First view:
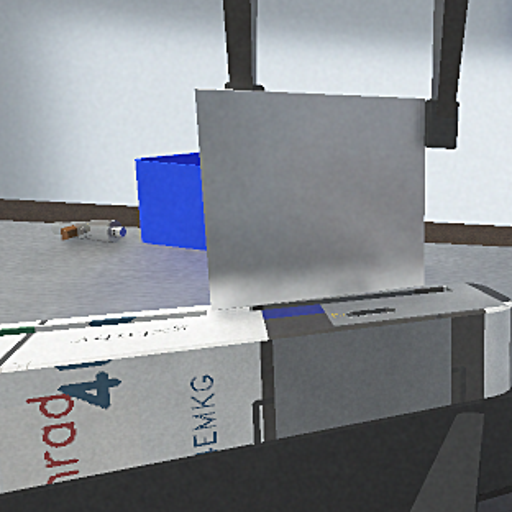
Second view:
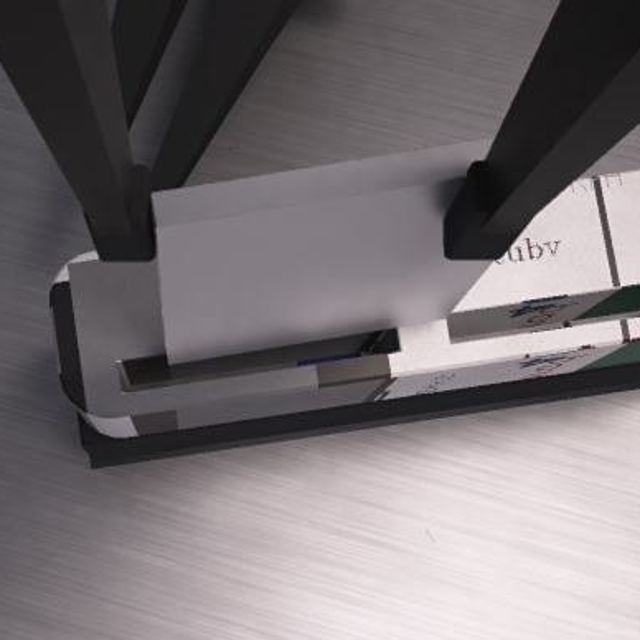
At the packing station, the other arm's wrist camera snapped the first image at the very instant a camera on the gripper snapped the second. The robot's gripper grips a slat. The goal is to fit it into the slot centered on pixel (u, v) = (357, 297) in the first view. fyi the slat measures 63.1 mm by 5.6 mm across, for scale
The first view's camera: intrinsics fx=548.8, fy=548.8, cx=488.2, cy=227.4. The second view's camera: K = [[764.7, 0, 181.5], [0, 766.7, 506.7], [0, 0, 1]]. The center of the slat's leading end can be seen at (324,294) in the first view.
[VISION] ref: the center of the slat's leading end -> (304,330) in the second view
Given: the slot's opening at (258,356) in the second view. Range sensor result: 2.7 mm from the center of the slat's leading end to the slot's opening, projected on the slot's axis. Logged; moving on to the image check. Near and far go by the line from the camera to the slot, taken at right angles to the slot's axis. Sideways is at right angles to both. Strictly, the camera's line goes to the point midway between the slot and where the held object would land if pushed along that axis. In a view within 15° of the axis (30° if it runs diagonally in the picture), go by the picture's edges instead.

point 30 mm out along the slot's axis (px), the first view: (355,205)
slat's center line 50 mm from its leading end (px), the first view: (319,131)
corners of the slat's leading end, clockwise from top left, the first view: (210,305), (418,281), (424,286), (211,311)
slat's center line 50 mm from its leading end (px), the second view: (349,213)
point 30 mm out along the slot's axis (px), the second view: (271,313)
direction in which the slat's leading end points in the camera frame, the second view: [0.01, 0.15, 0.99]
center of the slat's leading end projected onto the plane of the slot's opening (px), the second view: (303,334)
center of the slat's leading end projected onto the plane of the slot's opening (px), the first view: (325,303)
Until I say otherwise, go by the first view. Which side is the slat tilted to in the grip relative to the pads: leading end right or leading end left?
right
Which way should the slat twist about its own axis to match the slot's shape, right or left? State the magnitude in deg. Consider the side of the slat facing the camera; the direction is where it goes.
left, 1.3°
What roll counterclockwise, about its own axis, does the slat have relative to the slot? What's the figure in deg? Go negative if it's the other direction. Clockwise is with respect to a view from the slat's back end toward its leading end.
1.3
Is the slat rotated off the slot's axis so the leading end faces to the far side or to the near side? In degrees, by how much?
far side, 4.3°
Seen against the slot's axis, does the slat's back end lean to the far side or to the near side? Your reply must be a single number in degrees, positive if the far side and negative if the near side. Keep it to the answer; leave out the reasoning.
-4.3
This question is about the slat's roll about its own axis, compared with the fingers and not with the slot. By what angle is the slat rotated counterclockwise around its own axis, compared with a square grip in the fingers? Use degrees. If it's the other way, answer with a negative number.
10.7
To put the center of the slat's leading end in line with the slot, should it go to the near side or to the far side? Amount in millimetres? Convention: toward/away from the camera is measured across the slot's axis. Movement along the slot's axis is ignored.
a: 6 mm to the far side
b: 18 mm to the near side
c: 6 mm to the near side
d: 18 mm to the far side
a
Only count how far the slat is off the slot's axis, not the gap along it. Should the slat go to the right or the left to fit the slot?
It should go to the right.
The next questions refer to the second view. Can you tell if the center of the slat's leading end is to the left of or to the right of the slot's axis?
right
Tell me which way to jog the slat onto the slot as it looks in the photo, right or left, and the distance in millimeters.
Left, 8 millimeters
